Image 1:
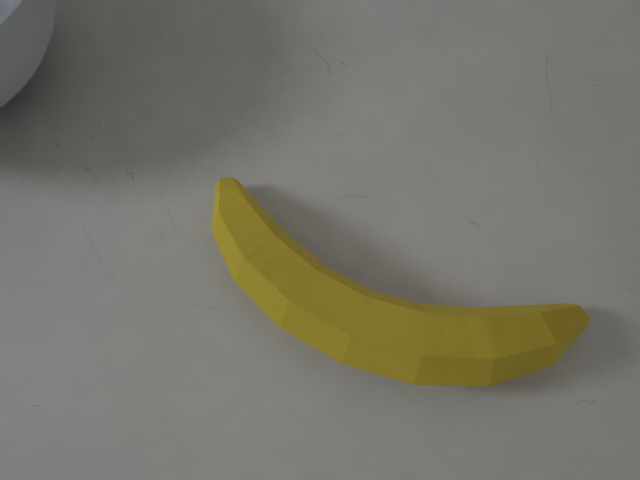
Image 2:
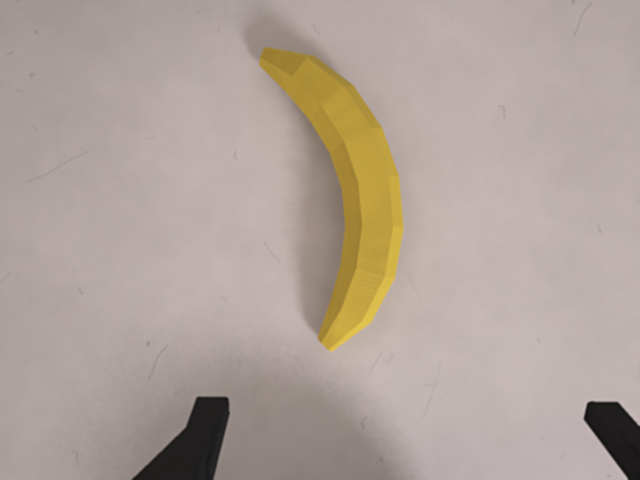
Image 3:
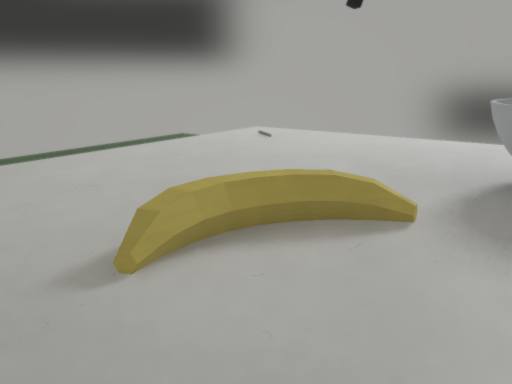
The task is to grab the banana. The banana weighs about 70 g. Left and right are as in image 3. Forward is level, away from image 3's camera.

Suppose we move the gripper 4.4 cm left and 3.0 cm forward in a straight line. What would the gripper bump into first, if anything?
Nothing
